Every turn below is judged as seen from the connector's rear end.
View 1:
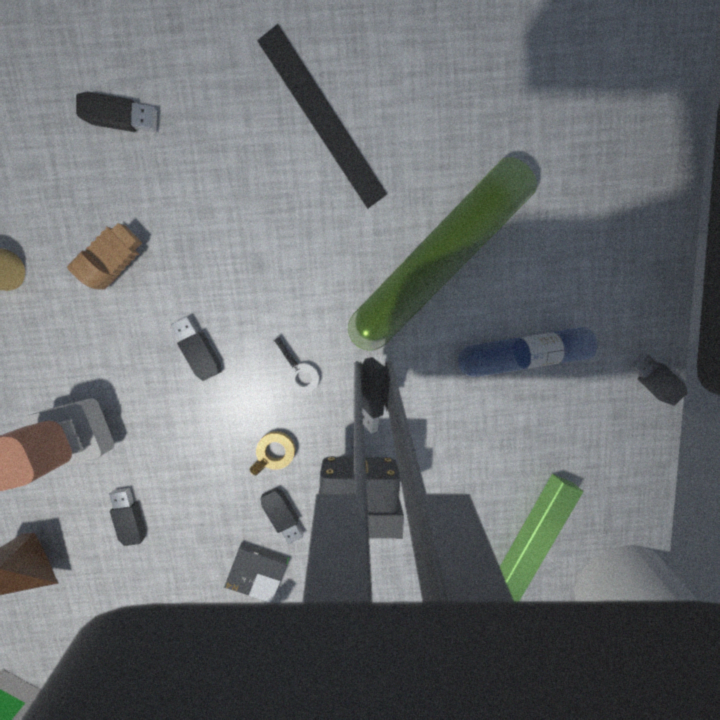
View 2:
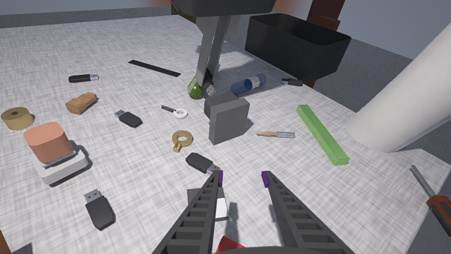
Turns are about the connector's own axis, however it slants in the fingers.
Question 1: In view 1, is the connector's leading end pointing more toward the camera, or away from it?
Away
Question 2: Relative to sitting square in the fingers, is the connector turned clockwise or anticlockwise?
Anticlockwise
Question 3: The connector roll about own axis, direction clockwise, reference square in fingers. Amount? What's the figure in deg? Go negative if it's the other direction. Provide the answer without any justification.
-29
